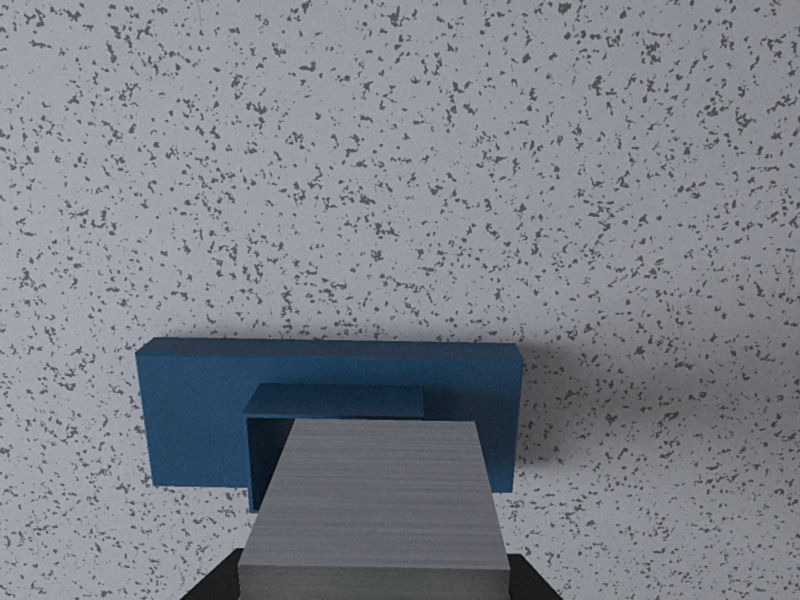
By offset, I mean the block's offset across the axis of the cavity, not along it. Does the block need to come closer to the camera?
No.
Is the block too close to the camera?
Yes.
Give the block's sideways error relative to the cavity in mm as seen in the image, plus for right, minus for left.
+15.1 mm
